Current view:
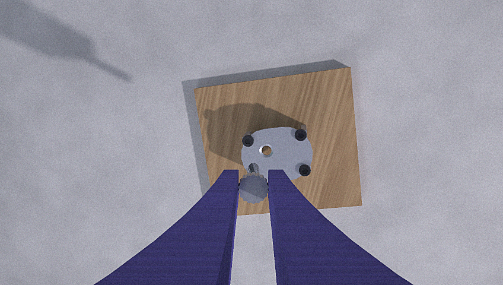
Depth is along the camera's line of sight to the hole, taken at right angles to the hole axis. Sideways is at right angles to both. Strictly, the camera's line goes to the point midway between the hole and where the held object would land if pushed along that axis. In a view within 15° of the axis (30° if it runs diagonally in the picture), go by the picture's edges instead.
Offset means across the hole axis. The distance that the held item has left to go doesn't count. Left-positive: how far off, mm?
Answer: 3 mm

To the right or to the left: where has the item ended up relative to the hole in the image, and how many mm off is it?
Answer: To the left, 3 mm

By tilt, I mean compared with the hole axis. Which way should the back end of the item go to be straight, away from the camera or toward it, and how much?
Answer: Away from the camera, 3 degrees.

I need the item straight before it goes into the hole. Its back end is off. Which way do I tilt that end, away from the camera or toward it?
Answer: Away from the camera.

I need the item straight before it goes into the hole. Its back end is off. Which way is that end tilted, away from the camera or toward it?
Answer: Toward the camera.

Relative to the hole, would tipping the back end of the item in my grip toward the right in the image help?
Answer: No
